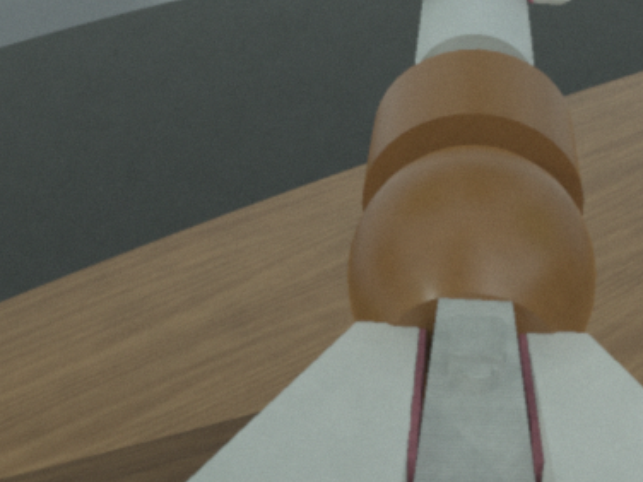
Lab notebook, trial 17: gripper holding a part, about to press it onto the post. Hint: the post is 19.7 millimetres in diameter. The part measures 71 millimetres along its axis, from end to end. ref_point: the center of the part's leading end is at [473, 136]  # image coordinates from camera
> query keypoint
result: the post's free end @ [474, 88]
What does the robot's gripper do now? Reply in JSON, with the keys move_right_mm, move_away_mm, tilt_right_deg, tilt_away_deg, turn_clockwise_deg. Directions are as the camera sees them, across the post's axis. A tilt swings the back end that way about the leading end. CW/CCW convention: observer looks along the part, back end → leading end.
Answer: {"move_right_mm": 0.0, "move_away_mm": 0.0, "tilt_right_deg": 0, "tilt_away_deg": 0, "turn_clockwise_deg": 0}
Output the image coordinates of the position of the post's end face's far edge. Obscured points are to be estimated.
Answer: [473, 139]
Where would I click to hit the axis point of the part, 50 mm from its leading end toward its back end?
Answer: [469, 395]
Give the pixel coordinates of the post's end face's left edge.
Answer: [412, 88]
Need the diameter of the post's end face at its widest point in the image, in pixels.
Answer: 123 px
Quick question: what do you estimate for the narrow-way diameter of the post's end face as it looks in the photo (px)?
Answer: 105 px
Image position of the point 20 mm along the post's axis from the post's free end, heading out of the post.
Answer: [473, 158]
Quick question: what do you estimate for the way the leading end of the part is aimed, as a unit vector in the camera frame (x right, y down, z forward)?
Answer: [0.04, -0.68, 0.73]
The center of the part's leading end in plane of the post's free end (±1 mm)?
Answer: No
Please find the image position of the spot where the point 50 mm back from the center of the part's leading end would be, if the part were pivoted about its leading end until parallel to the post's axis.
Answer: [469, 395]
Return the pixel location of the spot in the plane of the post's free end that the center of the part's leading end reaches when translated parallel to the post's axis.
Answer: [474, 88]
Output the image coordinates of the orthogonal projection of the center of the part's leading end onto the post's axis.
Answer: [473, 136]
